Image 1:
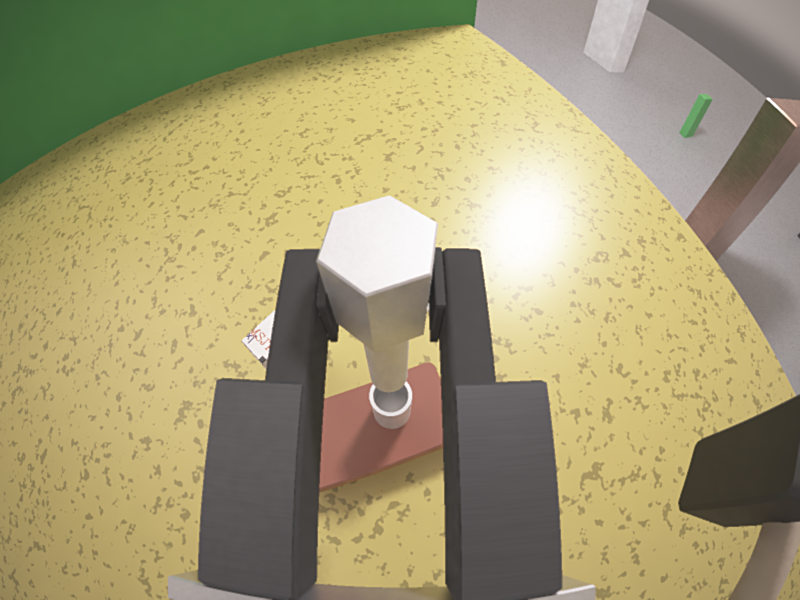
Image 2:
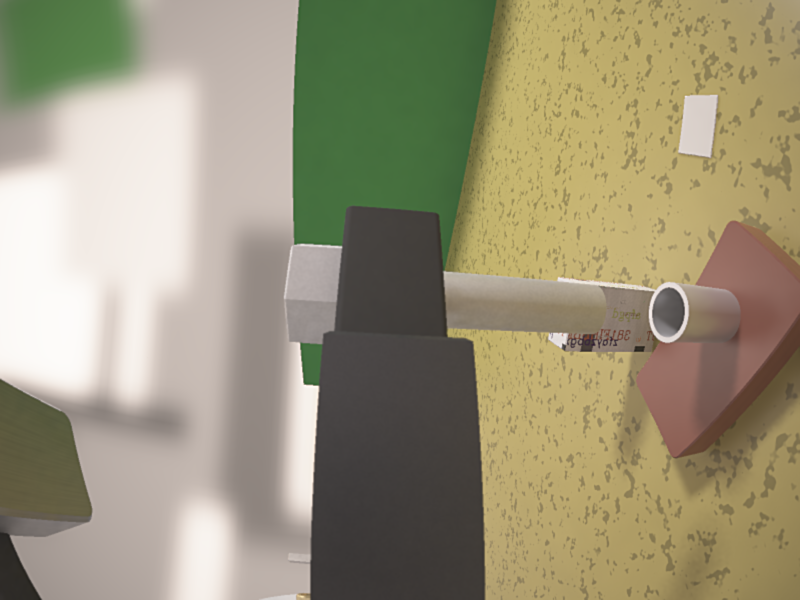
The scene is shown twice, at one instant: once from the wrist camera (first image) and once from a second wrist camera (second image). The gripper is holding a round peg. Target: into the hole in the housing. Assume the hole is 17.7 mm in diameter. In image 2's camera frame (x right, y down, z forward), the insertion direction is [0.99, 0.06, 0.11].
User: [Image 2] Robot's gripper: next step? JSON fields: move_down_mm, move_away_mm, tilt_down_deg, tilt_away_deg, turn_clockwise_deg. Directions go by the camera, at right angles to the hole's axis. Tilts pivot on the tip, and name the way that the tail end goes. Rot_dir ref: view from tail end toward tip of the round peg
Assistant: {"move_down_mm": -0.7, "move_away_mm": 0.4, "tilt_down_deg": 0, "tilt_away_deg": 0, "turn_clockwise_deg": 0}
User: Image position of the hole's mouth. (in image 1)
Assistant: (390, 395)
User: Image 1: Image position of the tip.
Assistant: (388, 374)
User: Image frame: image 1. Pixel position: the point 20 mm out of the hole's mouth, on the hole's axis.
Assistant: (389, 383)
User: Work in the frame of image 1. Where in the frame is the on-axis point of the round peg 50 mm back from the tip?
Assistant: (384, 320)
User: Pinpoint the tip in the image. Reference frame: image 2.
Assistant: (592, 309)
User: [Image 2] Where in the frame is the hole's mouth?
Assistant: (667, 312)
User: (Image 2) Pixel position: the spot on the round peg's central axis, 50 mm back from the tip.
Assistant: (436, 299)
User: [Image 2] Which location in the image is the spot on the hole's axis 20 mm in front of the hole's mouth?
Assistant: (626, 309)
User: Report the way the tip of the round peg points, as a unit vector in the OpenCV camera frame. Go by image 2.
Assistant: [0.99, 0.06, 0.11]
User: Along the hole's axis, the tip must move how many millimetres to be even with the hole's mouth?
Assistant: 34.6 mm
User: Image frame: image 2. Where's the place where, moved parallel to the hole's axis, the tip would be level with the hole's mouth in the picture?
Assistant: (668, 314)
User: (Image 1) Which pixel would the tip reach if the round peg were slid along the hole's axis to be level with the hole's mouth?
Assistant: (390, 397)
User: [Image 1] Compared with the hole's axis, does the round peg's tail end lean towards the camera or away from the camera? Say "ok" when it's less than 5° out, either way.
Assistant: ok
